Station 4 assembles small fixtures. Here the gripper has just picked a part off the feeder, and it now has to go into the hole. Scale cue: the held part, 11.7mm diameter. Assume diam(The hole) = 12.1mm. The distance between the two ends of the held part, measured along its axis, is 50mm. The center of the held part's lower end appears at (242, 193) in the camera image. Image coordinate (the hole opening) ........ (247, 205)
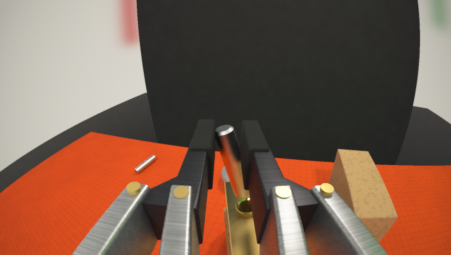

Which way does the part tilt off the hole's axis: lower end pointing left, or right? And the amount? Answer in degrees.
Right, 11.6°
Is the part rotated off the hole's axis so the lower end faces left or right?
Right
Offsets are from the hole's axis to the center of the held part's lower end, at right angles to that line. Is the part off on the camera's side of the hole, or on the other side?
the other side
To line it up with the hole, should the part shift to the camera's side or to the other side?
the camera's side
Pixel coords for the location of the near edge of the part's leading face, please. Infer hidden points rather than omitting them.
(242, 197)
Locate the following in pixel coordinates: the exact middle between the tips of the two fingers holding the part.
(227, 138)
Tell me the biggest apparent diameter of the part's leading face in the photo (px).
13 px
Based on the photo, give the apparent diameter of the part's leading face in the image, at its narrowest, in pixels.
9 px
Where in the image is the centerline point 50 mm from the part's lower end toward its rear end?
(223, 128)
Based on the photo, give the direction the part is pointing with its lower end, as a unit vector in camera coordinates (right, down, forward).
[0.27, 0.89, 0.37]
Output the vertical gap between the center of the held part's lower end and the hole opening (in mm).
9.5 mm
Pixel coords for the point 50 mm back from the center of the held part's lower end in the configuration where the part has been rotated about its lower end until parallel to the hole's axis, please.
(241, 126)
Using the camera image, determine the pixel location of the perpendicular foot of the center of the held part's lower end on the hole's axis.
(247, 195)
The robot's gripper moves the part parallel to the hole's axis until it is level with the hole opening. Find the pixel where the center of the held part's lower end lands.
(243, 202)
